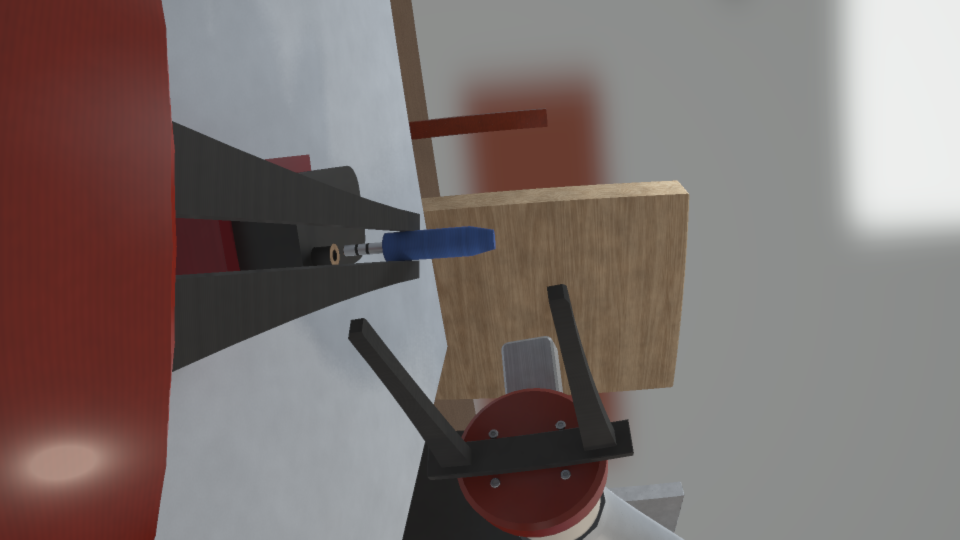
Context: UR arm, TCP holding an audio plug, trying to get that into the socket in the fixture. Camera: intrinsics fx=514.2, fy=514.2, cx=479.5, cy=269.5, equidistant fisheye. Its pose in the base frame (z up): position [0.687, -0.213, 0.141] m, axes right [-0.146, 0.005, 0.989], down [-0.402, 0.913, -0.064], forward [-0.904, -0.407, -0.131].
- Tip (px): (344, 250)
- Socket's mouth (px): (334, 255)
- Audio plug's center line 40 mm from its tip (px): (470, 241)
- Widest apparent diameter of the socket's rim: 12 px
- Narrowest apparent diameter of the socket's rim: 5 px
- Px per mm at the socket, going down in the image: 3.2
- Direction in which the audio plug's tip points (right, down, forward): [-0.99, 0.06, 0.12]
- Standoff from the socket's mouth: 3.3 mm
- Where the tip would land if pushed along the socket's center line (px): (334, 251)
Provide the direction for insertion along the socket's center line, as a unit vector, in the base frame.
[0.00, 0.00, -1.00]
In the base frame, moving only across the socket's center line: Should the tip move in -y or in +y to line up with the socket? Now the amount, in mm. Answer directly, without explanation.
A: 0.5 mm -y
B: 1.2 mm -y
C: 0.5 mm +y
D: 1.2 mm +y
D
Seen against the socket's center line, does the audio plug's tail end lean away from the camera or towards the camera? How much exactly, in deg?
Away, 1 degree
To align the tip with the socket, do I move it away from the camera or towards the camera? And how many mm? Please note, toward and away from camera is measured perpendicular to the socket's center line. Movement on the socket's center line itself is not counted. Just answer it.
Towards, 0.4 mm
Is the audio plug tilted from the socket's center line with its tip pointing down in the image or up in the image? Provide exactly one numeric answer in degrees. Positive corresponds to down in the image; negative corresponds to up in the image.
0
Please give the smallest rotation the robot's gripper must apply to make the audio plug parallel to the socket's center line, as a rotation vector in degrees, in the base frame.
[0, 1, 0]
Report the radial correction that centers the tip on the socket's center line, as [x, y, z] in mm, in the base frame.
[-0.2, 1.2, 0.0]
